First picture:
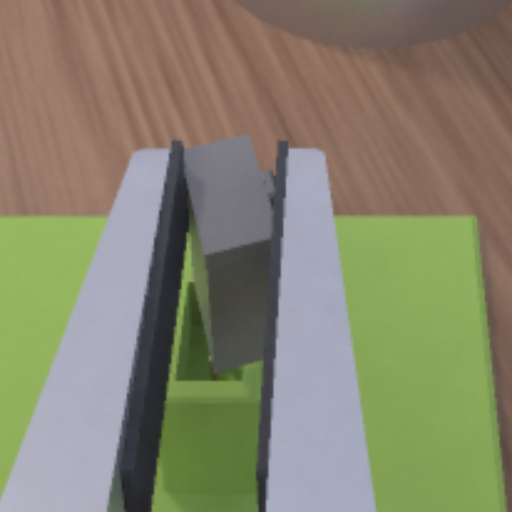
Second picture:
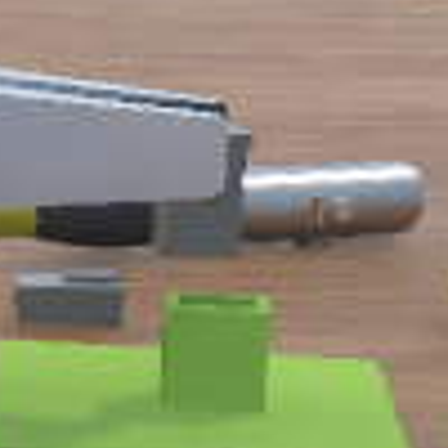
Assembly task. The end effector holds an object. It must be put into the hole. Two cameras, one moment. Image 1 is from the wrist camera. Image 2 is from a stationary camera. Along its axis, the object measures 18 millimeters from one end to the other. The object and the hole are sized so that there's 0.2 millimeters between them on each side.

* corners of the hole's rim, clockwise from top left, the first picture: (187, 282), (250, 282), (242, 380), (174, 380)
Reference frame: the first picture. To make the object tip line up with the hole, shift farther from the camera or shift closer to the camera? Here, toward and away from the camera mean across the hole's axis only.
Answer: farther
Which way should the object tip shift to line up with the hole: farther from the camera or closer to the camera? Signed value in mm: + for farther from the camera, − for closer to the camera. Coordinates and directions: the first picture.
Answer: +4.5
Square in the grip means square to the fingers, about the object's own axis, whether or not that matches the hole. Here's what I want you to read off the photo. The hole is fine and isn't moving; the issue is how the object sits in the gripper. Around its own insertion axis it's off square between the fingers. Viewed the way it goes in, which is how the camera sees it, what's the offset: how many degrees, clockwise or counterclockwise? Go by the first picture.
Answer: 17 degrees counterclockwise
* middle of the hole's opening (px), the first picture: (213, 329)
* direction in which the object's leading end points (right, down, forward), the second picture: [-0.03, 0.95, 0.32]
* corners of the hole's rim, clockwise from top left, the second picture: (179, 294), (255, 298), (257, 308), (179, 303)
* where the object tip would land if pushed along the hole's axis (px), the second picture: (191, 303)
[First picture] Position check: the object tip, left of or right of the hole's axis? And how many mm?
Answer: right, 2.3 mm
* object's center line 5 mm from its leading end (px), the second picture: (197, 221)
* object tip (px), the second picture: (194, 253)
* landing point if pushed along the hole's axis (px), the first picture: (238, 365)
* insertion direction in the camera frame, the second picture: [-0.03, 0.95, 0.32]
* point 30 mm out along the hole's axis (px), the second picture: (233, 103)
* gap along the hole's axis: 7.7 mm
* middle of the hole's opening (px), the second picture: (218, 301)
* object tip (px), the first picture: (235, 317)
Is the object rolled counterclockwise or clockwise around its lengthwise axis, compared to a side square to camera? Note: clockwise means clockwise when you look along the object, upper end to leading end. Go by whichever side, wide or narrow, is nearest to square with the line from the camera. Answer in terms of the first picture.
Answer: counterclockwise
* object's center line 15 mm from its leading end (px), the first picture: (229, 216)
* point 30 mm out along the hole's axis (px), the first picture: (199, 129)
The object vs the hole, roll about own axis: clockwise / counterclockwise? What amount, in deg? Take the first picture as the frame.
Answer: counterclockwise, 17°
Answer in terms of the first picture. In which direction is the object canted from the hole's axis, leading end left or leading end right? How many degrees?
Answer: 0°
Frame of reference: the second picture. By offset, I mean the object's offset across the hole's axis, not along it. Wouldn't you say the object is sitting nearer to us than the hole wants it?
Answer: Yes
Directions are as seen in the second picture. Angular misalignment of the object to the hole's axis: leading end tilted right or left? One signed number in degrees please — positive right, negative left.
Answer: 0
